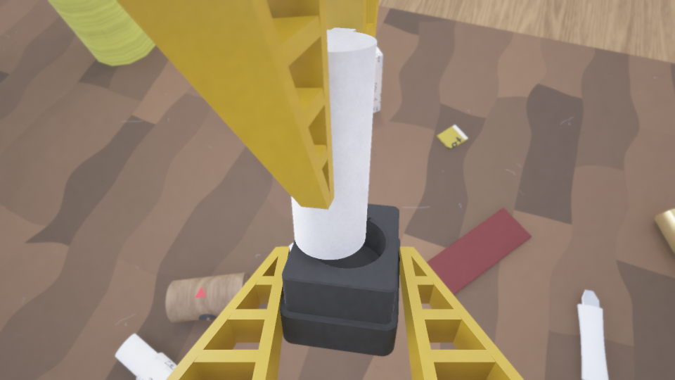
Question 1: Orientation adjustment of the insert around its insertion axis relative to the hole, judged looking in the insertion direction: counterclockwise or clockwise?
counterclockwise
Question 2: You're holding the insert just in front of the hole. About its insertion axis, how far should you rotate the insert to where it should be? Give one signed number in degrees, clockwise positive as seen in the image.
-8°
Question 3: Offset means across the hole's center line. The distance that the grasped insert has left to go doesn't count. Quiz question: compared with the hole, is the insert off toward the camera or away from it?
Toward it
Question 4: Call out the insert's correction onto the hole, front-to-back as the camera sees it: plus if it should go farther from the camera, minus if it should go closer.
+1.3 mm
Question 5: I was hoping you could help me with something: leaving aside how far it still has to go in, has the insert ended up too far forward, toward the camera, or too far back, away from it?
forward
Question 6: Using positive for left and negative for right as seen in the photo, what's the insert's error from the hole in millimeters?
+4.5 mm
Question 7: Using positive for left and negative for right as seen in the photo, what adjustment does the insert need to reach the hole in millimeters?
-4.5 mm
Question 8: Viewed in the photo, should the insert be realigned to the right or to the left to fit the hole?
Right
